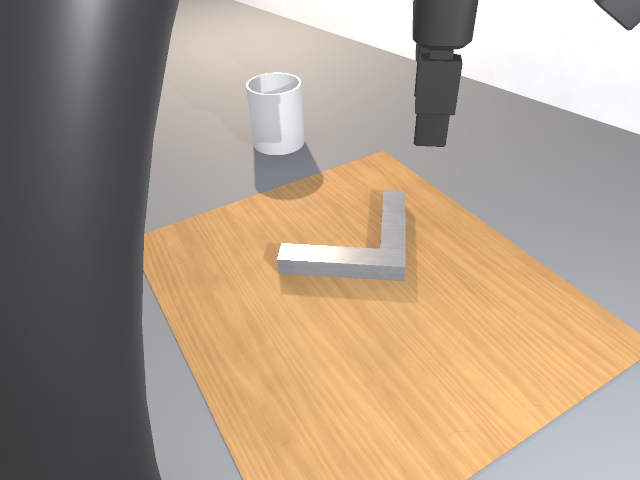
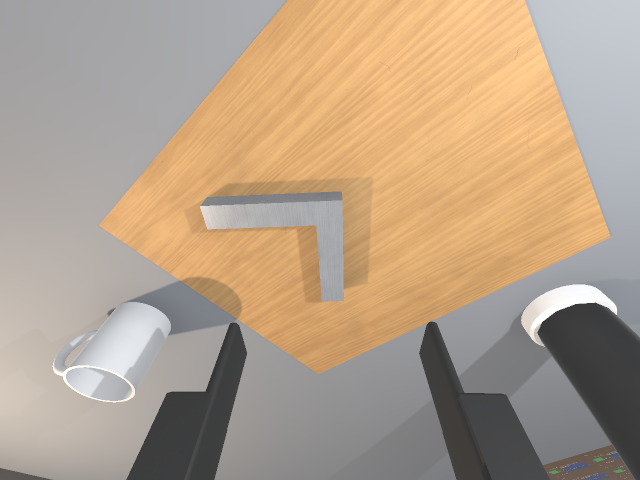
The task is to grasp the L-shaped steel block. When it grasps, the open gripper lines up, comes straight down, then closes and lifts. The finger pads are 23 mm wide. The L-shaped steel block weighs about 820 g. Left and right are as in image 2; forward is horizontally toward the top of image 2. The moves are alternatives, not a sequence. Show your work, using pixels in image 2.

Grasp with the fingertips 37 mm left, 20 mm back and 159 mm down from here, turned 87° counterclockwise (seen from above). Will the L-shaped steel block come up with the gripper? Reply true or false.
Open fingertips: [291, 241] and [288, 167]
Their height above the table: 6 mm
Way in: clear.
The fingers overlap it by 13 mm from their tips.
Width at the pads: 25 mm
Once gripped, the pads press on it head-on.
Weight: about 820 g
Center of mass: [300, 234], 28 mm horizontally from the middle of where it's gripped
The pads can hold that.
Answer: true

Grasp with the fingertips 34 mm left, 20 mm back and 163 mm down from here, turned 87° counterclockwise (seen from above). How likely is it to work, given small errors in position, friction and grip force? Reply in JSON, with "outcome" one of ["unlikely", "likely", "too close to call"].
Open fingertips: [294, 239] and [292, 166]
Their height above the table: 3 mm
Way in: clear.
The fingers overlap it by 16 mm from their tips.
Width at the pads: 25 mm
Once gripped, the pads press on it head-on.
Weight: about 820 g
Center of mass: [300, 234], 27 mm horizontally from the middle of where it's gripped
The pads can hold that.
Answer: {"outcome": "likely"}
